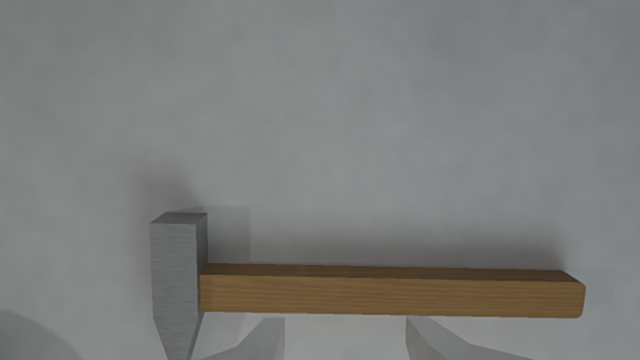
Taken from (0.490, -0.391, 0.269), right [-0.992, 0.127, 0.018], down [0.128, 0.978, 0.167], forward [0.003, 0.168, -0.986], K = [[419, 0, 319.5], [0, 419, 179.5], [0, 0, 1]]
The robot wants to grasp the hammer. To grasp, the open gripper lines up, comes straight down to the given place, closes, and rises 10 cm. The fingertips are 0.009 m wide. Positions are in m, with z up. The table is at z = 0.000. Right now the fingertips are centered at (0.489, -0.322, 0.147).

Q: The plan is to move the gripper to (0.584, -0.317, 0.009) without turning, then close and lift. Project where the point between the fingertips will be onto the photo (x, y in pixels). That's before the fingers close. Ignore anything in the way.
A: (182, 243)

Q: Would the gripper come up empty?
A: No.
